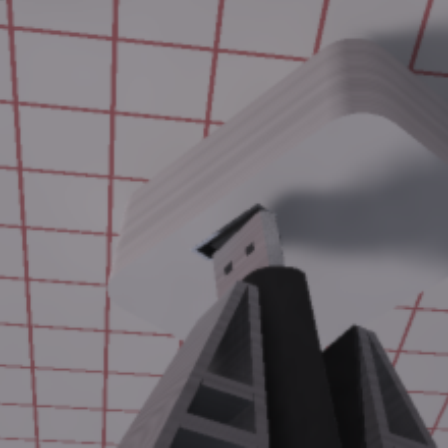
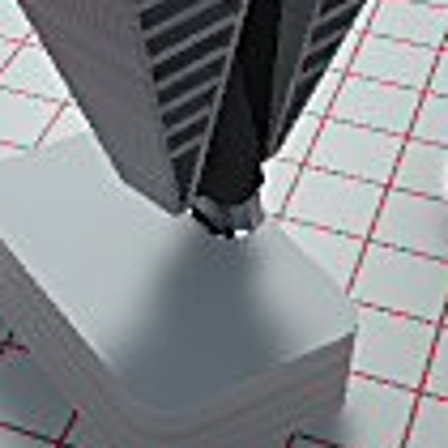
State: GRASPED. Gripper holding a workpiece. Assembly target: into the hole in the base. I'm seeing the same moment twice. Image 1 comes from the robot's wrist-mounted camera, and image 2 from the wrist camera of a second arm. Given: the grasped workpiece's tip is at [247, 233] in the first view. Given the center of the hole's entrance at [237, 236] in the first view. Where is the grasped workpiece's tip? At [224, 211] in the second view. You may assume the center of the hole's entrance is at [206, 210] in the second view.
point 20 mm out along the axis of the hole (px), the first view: [228, 358]
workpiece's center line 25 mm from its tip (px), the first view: [275, 410]
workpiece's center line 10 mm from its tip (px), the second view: [213, 170]
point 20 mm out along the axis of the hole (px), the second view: [215, 112]
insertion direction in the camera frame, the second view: [-0.01, 0.82, 0.57]
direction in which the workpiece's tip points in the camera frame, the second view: [0.24, 0.71, 0.66]
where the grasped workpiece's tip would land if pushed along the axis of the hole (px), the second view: [223, 220]
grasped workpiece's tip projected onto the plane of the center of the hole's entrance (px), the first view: [248, 223]
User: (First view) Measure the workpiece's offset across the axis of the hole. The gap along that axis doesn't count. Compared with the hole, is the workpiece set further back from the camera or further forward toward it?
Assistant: Further forward
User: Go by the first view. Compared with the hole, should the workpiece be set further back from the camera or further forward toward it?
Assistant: Further back
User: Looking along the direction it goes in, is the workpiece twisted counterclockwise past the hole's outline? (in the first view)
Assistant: Yes.
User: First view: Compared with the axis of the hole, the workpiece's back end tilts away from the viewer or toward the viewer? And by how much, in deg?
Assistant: away, 11°
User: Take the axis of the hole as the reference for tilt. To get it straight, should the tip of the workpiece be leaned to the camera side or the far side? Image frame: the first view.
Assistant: Lean it 11° to the far side.
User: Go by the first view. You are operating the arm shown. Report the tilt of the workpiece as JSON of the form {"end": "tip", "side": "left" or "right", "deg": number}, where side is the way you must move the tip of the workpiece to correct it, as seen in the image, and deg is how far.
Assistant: {"end": "tip", "side": "right", "deg": 12}
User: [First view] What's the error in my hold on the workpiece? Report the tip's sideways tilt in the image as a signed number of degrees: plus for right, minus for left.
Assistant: -12°
